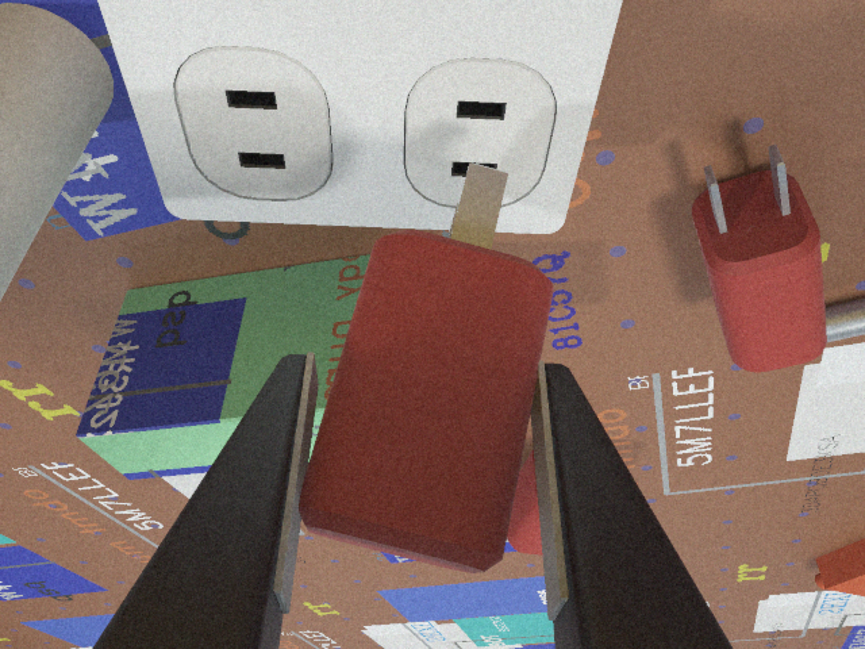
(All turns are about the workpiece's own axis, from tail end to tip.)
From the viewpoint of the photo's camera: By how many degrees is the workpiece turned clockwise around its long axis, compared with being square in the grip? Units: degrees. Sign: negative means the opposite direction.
4.7
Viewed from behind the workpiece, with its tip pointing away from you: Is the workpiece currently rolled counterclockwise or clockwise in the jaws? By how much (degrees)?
4.7° clockwise
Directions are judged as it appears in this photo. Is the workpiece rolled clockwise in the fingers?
Yes
